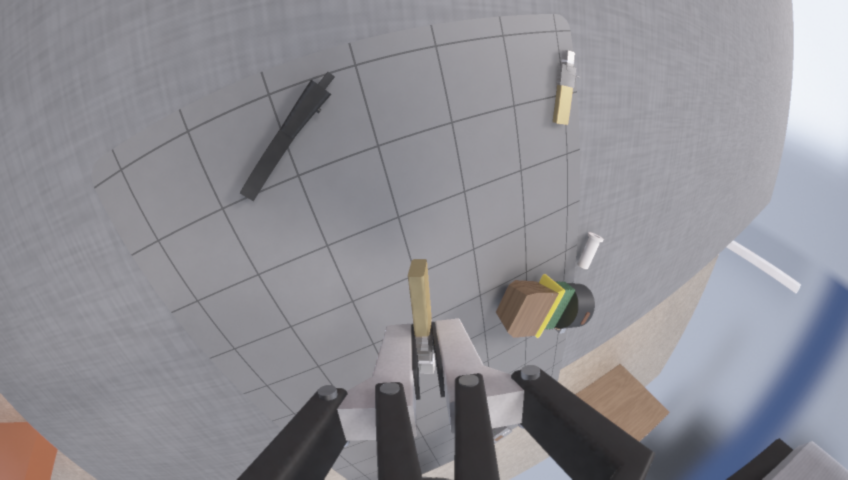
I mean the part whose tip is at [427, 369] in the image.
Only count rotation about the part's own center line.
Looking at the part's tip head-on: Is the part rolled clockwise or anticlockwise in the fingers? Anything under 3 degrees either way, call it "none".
Anticlockwise
